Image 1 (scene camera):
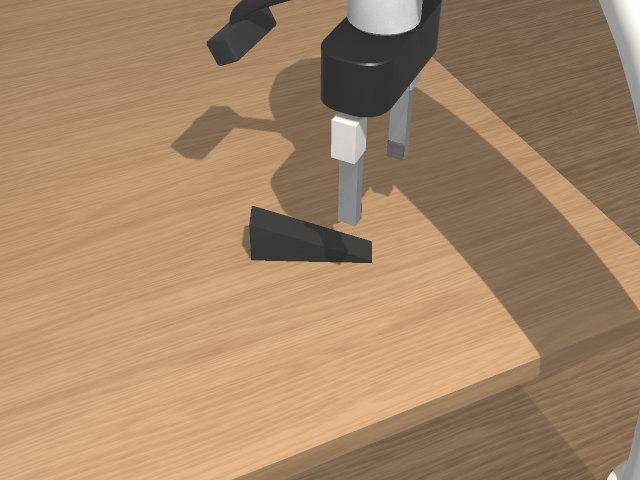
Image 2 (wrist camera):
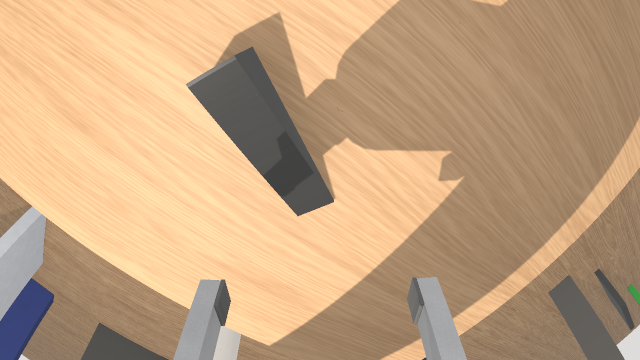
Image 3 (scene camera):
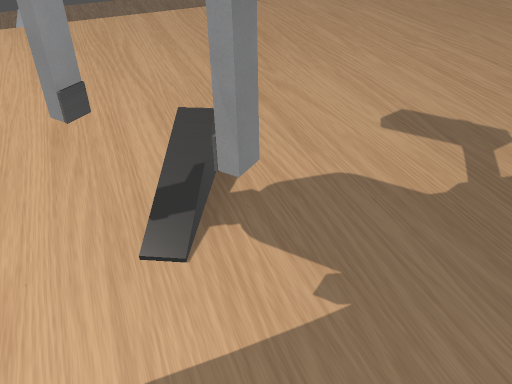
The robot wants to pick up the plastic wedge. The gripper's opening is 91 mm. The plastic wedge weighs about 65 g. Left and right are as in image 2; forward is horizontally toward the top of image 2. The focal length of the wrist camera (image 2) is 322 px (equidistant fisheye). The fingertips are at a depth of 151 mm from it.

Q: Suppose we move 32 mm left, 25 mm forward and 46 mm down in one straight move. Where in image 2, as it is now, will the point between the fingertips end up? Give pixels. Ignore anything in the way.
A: (260, 200)

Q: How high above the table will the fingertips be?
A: 33 mm

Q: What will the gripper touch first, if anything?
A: Nothing

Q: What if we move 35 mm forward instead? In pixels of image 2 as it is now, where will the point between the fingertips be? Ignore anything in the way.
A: (318, 237)

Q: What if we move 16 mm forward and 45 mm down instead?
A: (318, 213)

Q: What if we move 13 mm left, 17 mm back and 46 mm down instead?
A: (297, 256)

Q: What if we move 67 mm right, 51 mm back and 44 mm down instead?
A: (411, 290)

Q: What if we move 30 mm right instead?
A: (378, 290)

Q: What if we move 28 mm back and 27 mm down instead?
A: (318, 288)

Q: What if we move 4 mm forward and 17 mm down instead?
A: (318, 262)
